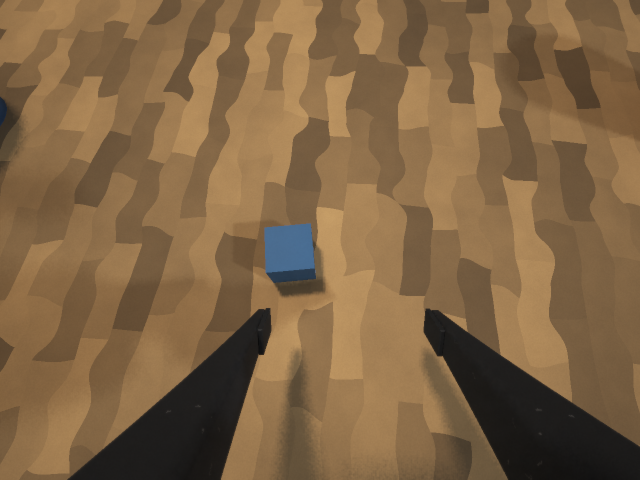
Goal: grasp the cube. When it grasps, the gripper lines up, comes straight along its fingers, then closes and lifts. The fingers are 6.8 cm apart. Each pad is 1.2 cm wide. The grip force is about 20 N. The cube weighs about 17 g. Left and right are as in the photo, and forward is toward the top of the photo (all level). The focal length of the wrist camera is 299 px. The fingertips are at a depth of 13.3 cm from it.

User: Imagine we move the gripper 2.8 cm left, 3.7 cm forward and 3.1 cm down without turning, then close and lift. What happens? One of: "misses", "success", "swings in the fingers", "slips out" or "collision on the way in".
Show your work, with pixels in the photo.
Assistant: Open fingertips: (236, 258) and (352, 258)
Their height above the table: 1.5 cm
Way in: clear.
The fingers overlap it by 1.5 cm from their tips.
Width at the pads: 2.7 cm
Once gripped, the pads press on it head-on.
Weight: about 17 g
Center of mass: (291, 254)
The pads can hold that.
Answer: success

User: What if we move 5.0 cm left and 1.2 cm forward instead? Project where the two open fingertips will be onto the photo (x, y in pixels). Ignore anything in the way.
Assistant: (165, 293) and (312, 293)

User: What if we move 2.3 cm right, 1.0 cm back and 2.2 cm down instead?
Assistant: (322, 344) and (457, 345)

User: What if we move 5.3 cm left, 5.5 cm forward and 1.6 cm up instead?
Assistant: (156, 193) and (303, 193)
